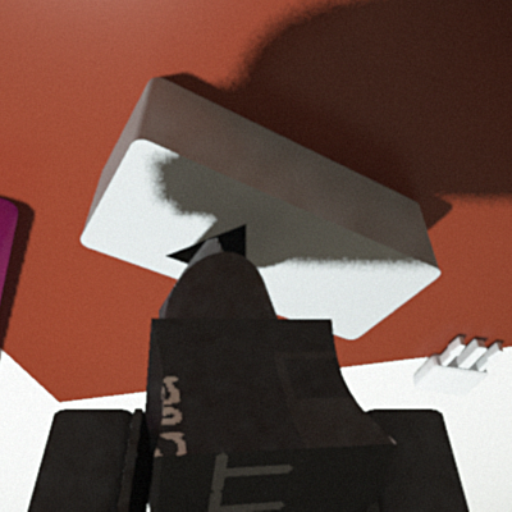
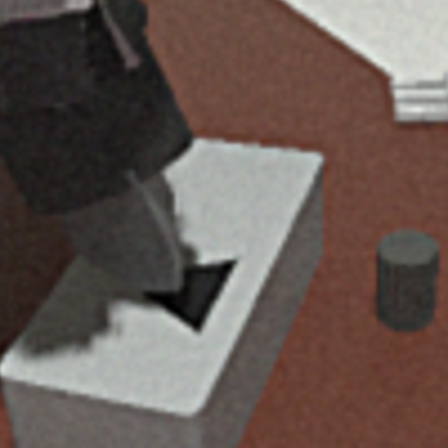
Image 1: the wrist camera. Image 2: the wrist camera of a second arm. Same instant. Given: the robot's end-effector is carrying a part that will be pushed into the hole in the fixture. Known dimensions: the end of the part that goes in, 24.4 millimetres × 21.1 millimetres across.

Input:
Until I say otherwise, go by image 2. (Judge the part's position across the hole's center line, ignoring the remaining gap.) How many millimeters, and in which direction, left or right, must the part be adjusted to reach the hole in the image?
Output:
3.8 mm, right
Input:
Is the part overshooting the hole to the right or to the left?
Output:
left
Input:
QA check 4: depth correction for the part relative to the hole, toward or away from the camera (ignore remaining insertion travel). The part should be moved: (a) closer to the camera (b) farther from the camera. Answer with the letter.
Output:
b
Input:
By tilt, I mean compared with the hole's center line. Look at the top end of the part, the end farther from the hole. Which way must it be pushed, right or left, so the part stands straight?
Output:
Right
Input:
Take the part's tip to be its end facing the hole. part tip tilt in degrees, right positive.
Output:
19.4
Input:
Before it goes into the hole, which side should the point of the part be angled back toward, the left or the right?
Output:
It should be angled back toward the left.
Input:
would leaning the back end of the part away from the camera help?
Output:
no
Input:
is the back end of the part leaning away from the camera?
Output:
yes
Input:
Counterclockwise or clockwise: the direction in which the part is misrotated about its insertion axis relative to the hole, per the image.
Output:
counterclockwise
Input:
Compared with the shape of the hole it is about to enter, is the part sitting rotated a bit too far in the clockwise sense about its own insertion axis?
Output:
No
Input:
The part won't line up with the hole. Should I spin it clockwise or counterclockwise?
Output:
Spin it 20.9° clockwise.
